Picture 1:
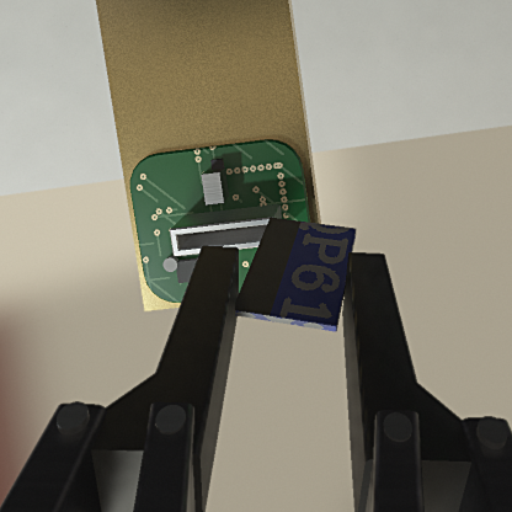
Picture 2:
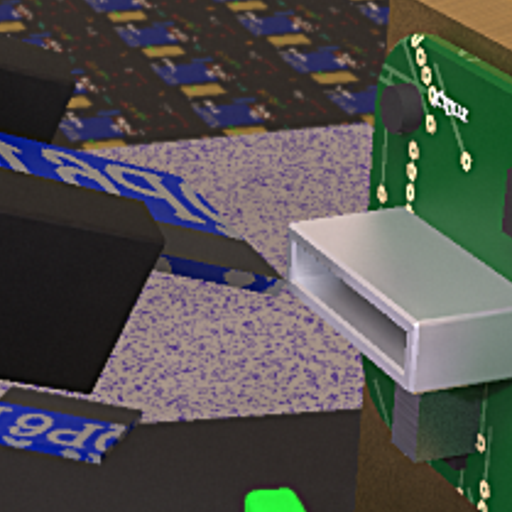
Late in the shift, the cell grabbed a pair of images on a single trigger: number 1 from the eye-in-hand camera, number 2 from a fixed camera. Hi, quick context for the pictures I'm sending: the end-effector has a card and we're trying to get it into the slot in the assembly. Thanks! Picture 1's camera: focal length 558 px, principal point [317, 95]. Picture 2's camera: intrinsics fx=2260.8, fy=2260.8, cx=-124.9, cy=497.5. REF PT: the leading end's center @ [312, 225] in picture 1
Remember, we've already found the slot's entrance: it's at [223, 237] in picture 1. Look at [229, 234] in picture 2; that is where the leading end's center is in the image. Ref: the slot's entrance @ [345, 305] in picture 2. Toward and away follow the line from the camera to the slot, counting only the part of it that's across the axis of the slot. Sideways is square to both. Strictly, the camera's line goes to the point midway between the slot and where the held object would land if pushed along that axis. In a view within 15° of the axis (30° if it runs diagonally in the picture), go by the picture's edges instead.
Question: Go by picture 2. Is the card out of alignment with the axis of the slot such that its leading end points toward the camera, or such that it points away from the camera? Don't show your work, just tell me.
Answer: Away

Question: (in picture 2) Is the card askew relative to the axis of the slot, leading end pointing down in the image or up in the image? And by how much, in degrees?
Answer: Down, 15°

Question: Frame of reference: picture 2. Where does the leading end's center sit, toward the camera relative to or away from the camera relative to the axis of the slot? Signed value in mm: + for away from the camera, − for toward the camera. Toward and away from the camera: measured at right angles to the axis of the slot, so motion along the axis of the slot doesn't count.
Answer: 23.8

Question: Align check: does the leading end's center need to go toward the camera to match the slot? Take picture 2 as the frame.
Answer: Yes

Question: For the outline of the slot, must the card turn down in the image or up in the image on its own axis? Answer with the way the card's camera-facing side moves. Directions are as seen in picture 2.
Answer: Up

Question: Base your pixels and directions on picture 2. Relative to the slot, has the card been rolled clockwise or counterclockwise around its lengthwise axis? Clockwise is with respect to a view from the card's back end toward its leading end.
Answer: Clockwise
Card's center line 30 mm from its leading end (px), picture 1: [285, 313]
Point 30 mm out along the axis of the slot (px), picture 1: [193, 280]
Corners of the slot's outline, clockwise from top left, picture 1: [176, 235], [268, 224], [270, 239], [178, 249]
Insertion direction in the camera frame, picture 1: [0.05, -0.08, 1.00]
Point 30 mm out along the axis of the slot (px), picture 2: [76, 345]
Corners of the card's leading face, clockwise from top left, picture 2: [182, 176], [288, 280], [279, 296], [173, 191]
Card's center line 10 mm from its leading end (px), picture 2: [162, 219]
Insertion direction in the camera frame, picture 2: [0.96, -0.16, 0.22]
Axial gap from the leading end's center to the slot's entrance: 2.0 mm
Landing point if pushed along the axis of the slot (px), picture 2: [245, 232]
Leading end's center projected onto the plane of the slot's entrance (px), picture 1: [313, 222]
